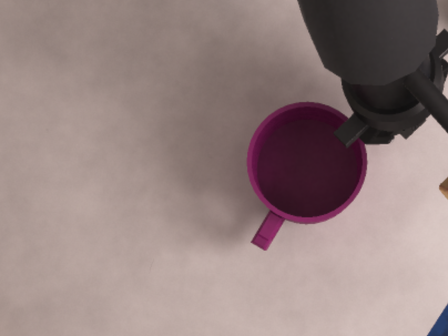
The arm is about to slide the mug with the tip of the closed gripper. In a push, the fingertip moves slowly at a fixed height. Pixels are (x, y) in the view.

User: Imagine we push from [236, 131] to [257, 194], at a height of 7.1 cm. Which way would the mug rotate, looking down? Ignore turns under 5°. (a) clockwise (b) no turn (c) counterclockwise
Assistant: c
